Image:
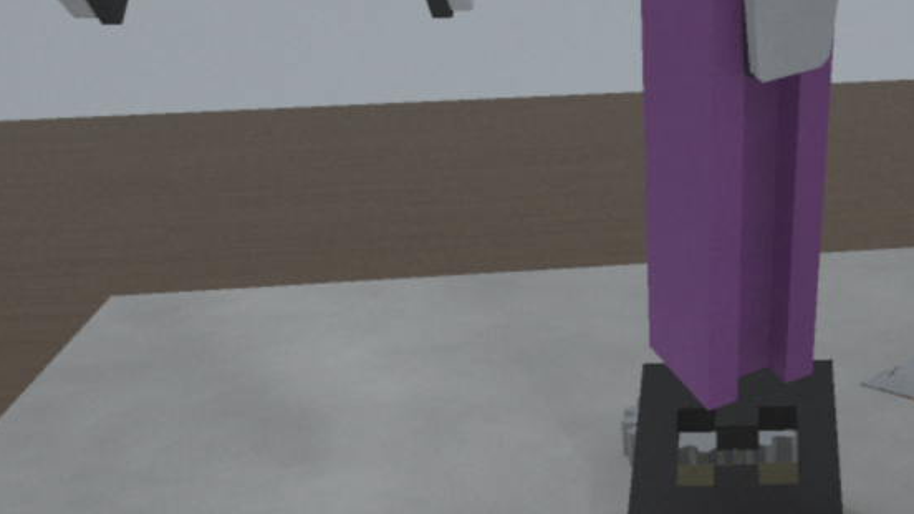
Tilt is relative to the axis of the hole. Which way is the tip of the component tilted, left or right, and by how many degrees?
Left, 3 degrees
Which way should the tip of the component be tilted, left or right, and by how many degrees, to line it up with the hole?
Right, 3 degrees
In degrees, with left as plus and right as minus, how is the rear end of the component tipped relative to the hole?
-3°
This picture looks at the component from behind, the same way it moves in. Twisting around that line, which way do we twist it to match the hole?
Clockwise.
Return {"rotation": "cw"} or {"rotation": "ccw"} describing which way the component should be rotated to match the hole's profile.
{"rotation": "cw"}
